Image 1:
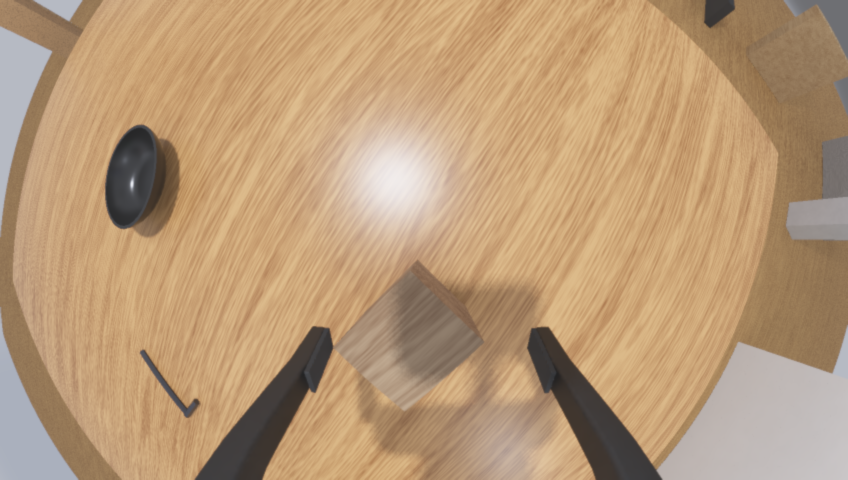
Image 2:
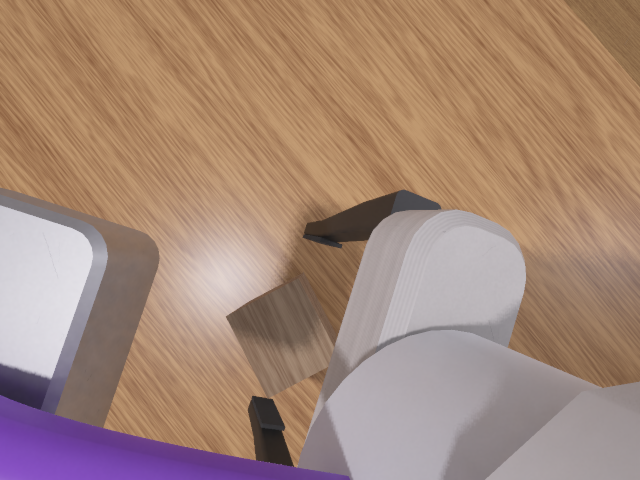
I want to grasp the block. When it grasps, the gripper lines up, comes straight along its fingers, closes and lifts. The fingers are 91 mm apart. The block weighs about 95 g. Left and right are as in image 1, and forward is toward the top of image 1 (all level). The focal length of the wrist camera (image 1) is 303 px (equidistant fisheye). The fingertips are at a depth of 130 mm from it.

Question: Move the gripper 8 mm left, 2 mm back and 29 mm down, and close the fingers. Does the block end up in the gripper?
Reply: Yes.

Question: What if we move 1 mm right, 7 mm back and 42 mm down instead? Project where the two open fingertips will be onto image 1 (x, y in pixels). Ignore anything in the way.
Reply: (355, 327) and (507, 327)

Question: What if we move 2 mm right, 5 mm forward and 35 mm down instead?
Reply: (353, 310) and (513, 310)

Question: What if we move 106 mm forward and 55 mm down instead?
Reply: (359, 145) and (501, 145)

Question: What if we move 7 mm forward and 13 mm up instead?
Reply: (322, 331) and (538, 331)
